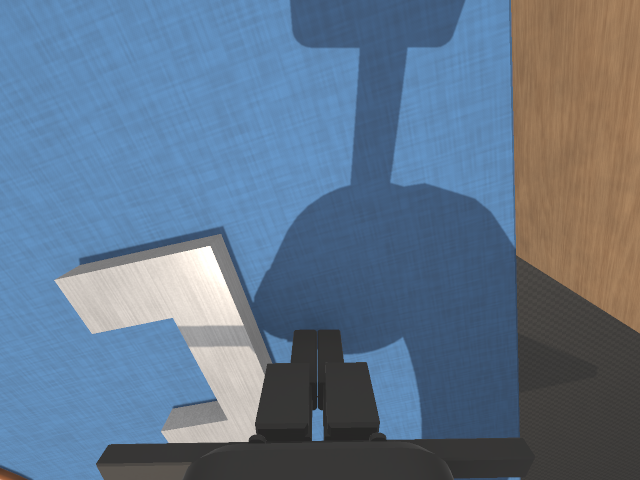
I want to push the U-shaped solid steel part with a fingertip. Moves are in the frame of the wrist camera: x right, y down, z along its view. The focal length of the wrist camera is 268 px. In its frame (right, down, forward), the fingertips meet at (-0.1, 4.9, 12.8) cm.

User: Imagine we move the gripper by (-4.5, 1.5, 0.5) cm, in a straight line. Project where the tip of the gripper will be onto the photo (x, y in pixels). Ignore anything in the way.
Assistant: (227, 368)

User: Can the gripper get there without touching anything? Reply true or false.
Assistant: false
